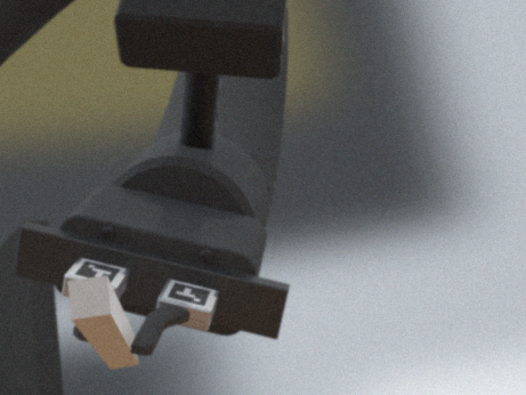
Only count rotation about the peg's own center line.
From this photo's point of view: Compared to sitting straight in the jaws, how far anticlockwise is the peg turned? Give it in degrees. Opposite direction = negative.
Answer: 22

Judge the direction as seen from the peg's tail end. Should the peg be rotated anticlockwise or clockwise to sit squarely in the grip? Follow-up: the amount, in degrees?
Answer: 22° anticlockwise

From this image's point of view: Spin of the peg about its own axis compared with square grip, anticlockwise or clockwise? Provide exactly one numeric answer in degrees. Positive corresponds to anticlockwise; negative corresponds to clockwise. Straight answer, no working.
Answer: 22
